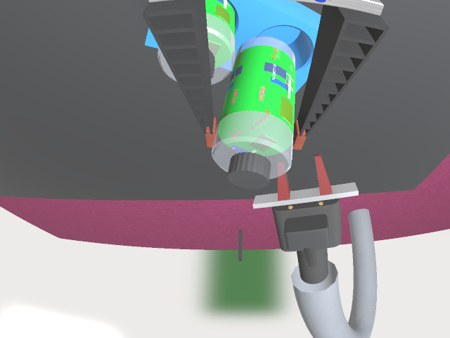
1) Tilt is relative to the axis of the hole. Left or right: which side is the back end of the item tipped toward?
Left

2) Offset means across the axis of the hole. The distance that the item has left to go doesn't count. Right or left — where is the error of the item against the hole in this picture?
Left

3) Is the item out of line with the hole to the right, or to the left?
left
